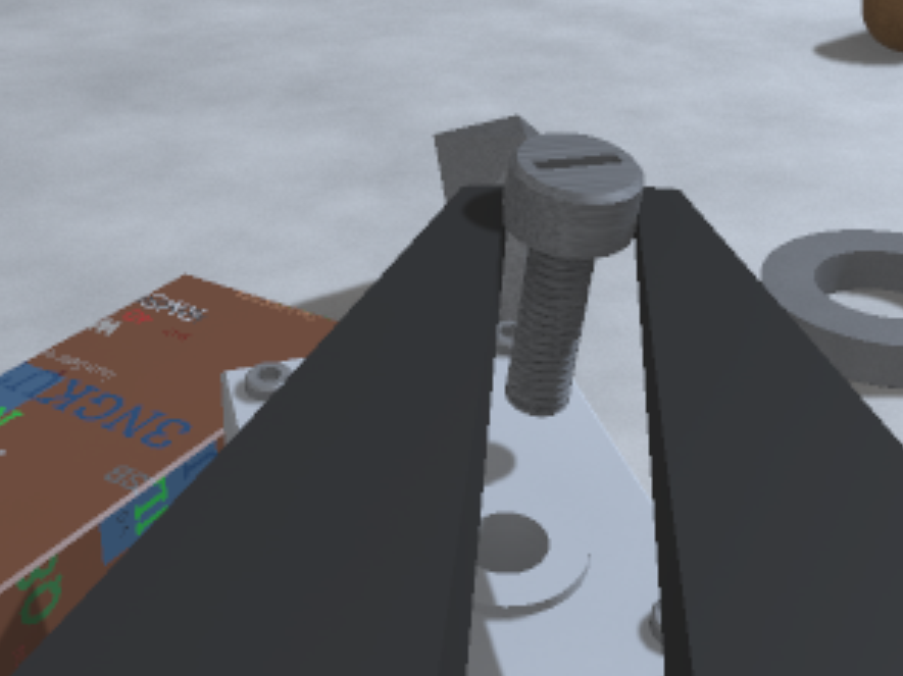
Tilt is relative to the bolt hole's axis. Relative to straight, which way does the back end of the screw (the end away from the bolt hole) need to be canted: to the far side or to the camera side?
Far side
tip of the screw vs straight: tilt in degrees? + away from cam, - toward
+2.4°
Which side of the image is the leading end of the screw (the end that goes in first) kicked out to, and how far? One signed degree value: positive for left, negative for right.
6.2°
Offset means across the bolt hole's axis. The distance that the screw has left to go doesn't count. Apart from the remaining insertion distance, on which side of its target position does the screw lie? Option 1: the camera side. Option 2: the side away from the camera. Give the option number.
2
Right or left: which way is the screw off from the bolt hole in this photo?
It's off to the right.
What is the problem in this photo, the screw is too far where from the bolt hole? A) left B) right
B
